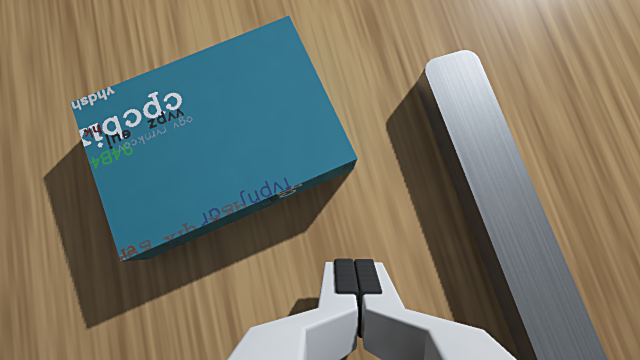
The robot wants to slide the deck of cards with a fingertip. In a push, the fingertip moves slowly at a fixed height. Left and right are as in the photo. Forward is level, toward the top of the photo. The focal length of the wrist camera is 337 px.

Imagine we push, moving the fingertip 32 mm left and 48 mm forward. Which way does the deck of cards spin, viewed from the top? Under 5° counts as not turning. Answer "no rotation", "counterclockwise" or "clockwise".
counterclockwise
